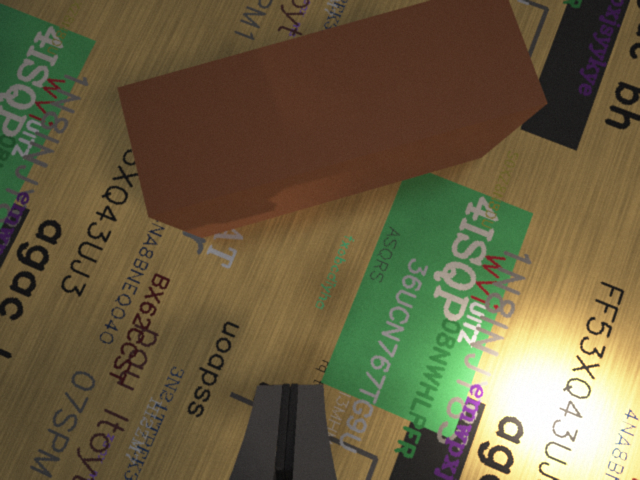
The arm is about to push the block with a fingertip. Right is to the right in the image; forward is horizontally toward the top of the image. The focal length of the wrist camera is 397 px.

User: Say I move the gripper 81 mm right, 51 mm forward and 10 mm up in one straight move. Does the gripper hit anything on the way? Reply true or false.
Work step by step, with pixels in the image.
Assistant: Path of the gripper's tip: [291, 392] to [598, 203]
Height above the table: 42 mm to 52 mm
Nothing is in the way.
Answer: false
